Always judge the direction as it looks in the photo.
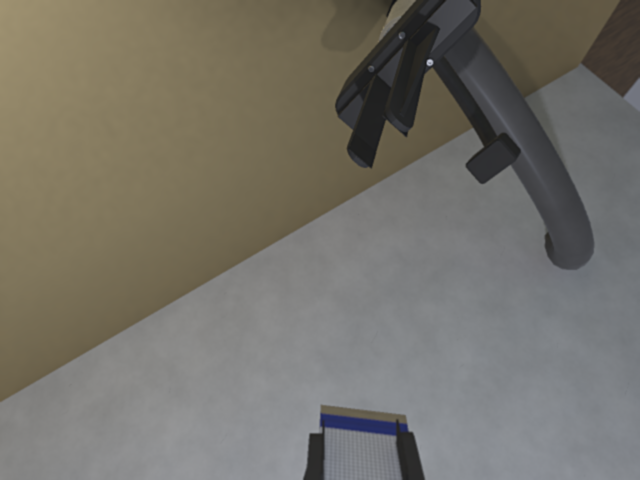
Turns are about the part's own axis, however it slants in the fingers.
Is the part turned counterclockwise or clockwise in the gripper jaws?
clockwise
